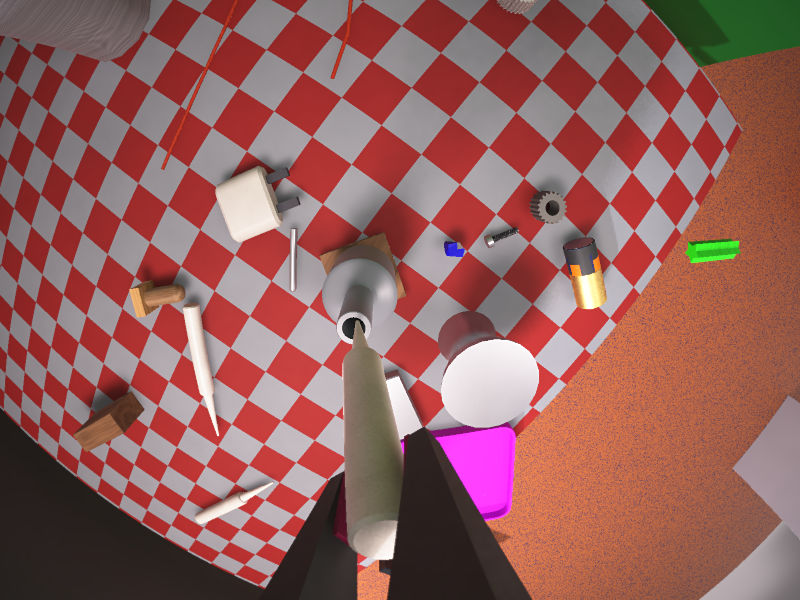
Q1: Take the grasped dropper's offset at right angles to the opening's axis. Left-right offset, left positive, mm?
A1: -1 mm
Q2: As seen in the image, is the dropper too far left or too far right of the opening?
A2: Too far right
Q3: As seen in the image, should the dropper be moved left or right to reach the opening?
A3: Left
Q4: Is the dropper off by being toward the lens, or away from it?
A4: Toward the lens, 4 mm.
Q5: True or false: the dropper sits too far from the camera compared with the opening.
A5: False
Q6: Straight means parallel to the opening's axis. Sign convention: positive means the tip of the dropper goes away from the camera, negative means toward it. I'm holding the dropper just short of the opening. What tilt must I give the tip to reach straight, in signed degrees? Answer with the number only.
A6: -3
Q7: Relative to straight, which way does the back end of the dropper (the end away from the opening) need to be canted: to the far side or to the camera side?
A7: Far side
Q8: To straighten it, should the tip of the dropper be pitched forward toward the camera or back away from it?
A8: The tip should be pitched forward toward the camera.
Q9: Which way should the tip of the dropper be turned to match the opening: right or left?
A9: Right
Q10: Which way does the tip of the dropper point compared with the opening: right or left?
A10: Left
